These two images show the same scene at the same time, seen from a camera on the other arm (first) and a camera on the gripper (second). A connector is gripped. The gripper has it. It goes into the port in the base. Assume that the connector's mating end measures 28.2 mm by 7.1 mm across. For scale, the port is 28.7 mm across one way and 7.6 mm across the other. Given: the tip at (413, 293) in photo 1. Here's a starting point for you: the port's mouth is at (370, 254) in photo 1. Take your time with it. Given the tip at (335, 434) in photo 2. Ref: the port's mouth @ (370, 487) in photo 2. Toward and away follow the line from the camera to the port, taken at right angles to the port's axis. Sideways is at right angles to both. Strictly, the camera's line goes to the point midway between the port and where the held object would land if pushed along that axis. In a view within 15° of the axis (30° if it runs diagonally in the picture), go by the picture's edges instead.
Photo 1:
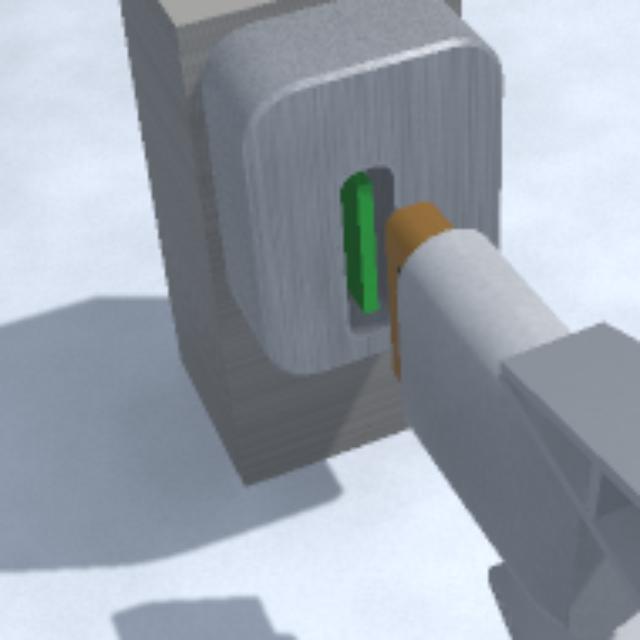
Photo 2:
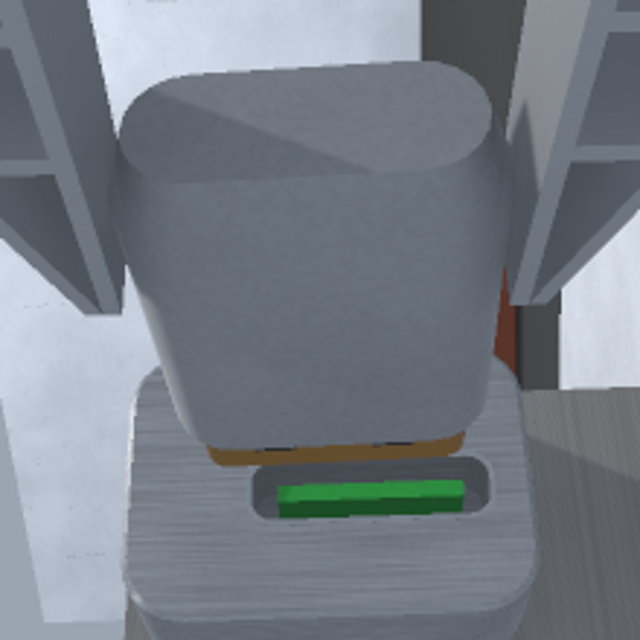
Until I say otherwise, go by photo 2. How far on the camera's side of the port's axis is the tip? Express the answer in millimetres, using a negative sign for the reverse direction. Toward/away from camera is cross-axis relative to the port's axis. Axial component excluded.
0
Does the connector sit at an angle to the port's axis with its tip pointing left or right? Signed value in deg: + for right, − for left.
1
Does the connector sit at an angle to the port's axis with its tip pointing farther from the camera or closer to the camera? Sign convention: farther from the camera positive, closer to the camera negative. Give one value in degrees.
0
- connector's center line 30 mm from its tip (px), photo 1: (532, 446)
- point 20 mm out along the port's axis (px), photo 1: (437, 345)
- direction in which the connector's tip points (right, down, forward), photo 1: [-0.41, -0.47, 0.79]
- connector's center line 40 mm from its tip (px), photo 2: (311, 192)
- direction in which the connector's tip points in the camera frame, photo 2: [0.06, 0.49, 0.87]
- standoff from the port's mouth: 14 mm
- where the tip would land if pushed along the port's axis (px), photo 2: (338, 489)
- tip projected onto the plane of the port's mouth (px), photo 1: (368, 232)
